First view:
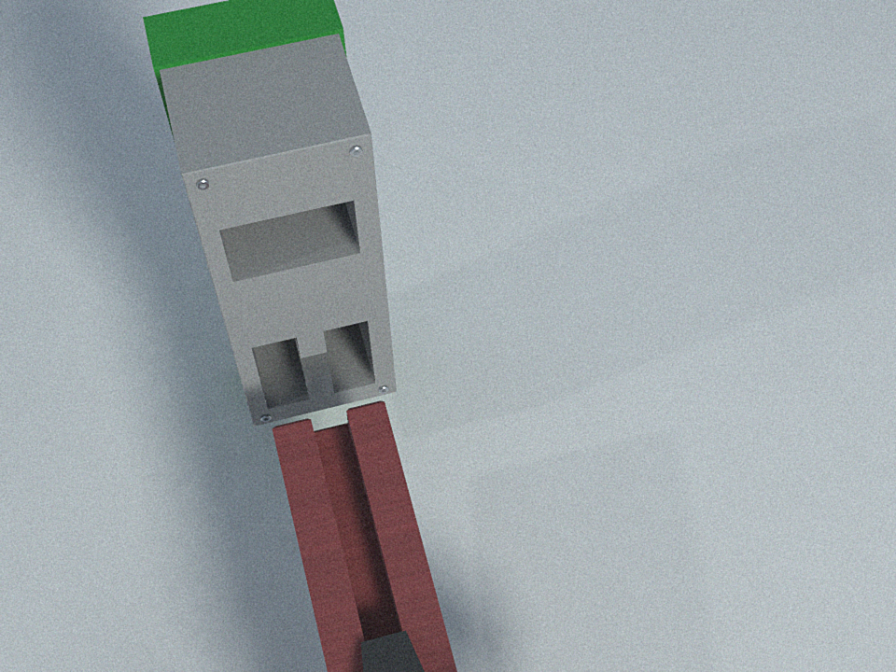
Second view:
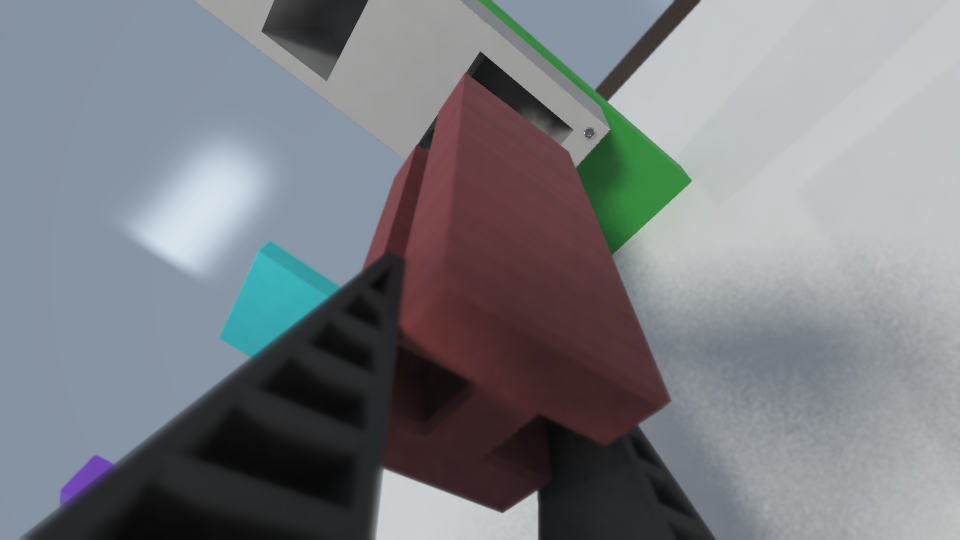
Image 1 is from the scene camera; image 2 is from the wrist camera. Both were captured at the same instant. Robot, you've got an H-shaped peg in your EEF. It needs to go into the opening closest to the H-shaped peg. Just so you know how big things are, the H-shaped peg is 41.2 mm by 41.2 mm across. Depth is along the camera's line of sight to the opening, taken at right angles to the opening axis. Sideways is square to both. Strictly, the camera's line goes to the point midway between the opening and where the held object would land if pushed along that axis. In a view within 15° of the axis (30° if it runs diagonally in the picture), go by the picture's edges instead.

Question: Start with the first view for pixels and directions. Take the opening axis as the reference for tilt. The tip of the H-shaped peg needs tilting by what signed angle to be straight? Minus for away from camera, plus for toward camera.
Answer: -10°
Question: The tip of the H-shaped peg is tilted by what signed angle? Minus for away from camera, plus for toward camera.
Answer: +10°
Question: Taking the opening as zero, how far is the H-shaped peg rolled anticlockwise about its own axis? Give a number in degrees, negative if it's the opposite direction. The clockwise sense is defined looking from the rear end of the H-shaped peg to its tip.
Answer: 0
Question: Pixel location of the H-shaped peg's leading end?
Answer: (331, 431)
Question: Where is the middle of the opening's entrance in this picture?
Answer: (316, 366)
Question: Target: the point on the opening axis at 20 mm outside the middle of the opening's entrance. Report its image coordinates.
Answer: (327, 409)
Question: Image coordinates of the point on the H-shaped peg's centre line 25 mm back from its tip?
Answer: (346, 494)
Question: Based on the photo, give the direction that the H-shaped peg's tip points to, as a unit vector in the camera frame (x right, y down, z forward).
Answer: [-0.26, -0.88, 0.39]
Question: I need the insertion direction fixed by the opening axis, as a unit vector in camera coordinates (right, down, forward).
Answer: [-0.26, -0.79, 0.55]
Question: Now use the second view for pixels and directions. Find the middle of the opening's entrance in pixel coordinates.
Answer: (491, 139)
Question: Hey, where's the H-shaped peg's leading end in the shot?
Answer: (480, 163)
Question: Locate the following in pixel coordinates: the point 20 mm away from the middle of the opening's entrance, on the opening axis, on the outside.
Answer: (485, 153)
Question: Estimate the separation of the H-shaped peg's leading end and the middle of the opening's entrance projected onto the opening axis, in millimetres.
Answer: 30
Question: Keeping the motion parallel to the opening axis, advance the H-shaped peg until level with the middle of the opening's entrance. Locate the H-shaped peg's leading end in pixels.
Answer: (491, 140)
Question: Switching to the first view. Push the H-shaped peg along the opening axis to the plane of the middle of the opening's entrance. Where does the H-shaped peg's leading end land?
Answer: (314, 367)
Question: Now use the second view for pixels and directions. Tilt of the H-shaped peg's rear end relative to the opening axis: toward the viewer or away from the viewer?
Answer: away
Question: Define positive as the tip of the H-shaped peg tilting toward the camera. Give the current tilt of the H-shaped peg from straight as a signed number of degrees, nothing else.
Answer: 2
